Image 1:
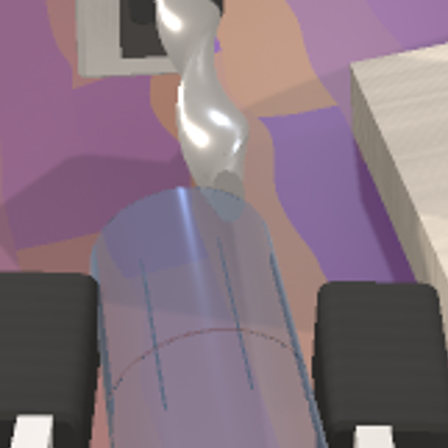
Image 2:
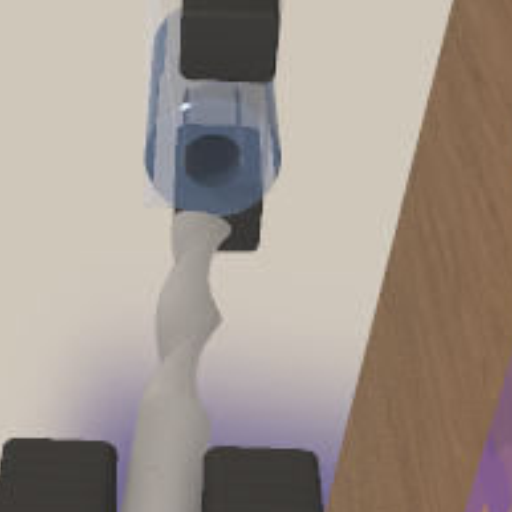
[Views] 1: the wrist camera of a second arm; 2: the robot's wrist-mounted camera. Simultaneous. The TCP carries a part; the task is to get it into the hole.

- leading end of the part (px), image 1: (228, 196)
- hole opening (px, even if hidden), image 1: (181, 254)
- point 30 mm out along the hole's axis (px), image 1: (144, 62)
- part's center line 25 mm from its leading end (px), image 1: (191, 31)
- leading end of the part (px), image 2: (201, 223)
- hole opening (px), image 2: (212, 160)
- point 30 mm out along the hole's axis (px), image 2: (214, 305)
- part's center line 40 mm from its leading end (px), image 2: (170, 447)
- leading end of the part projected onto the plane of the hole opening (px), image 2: (201, 197)
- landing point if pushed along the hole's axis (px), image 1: (239, 239)

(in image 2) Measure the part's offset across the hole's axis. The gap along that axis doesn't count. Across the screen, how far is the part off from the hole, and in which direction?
1.4 mm to the left

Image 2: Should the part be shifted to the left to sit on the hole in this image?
No

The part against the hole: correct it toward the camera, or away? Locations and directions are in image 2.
toward the camera

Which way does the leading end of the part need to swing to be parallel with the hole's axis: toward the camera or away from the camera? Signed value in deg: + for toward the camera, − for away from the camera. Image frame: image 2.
0

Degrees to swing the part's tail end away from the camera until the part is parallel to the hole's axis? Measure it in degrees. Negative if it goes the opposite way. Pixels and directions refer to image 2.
0

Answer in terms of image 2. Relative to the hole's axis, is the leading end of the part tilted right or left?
right
